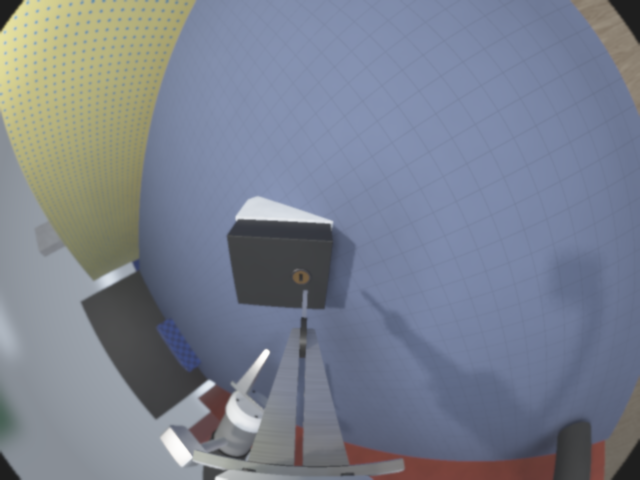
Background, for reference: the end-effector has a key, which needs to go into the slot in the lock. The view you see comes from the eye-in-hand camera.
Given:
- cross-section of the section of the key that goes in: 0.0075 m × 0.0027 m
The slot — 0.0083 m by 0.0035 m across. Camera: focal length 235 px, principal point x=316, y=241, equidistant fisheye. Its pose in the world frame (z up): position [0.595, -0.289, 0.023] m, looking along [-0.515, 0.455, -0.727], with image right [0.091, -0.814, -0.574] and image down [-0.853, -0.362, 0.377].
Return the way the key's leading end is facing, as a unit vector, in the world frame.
[-0.02, 0.58, -0.82]
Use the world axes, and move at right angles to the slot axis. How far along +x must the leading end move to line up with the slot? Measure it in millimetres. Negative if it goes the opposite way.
-10.1
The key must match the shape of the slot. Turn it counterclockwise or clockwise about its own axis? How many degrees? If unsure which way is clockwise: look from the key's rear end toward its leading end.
Unclear from this view: somewhere between 6° clockwise and 28° counterclockwise. I'd look again from closer, or from another side.
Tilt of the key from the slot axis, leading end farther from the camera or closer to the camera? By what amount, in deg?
0°
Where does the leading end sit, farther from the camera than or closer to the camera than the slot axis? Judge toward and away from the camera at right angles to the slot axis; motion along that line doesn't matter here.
Closer
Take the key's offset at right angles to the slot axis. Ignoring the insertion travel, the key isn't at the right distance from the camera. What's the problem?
It's too close to the camera.
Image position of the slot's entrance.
x=300, y=277
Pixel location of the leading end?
x=305, y=291
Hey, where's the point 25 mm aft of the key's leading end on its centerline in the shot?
x=304, y=317
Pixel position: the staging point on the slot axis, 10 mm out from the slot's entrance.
x=300, y=285
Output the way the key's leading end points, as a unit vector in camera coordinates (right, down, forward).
[0.00, -0.50, 0.87]
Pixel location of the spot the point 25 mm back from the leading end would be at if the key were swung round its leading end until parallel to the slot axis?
x=304, y=317
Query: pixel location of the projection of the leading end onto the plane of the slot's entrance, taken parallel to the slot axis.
x=306, y=268
